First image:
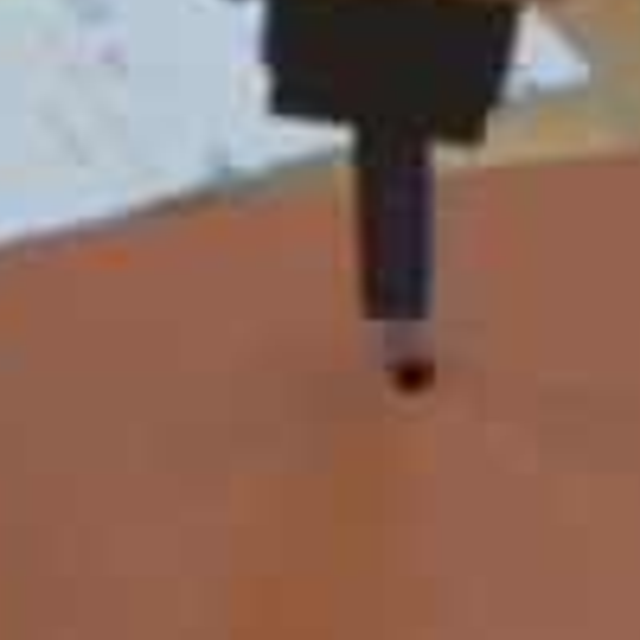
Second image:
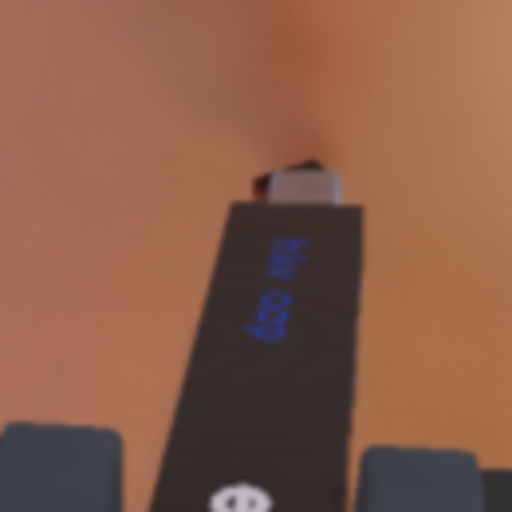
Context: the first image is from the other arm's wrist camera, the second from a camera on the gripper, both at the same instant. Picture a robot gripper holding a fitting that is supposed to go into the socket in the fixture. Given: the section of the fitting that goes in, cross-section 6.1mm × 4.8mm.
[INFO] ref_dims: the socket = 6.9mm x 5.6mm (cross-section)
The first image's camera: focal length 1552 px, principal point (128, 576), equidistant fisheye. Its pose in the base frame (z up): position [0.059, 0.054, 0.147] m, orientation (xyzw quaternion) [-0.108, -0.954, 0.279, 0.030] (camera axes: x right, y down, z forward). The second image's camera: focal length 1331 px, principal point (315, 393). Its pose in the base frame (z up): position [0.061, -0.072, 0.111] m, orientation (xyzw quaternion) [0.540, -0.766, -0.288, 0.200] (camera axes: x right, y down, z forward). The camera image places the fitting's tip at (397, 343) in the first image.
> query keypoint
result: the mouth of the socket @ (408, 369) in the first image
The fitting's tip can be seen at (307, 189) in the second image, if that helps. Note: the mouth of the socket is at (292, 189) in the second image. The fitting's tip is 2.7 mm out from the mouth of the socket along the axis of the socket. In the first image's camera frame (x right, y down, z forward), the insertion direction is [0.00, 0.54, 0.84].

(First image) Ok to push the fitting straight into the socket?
Not yet. Swing the fitting's tail end 7.5° to the right and 4.3° further from the camera, pivoting on its leading end. Turn it 19.8° anticlockwise, as seen from its tail end. Shift the fitting 1.8 mm to the right and 1.1 mm nearer to the camera. Then guide it straight in.

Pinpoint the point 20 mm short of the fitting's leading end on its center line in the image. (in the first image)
(394, 222)

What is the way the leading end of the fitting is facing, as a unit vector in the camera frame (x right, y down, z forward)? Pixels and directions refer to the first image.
[0.15, 0.50, 0.85]

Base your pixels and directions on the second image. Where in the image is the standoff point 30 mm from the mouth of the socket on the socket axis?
(284, 427)

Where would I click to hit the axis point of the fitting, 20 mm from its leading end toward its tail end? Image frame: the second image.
(288, 307)

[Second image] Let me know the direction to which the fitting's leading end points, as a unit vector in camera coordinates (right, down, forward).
[0.06, -0.54, 0.84]

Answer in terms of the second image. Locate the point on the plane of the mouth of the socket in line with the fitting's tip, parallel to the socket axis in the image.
(307, 172)

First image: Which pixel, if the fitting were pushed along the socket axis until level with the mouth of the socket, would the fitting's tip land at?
(394, 359)
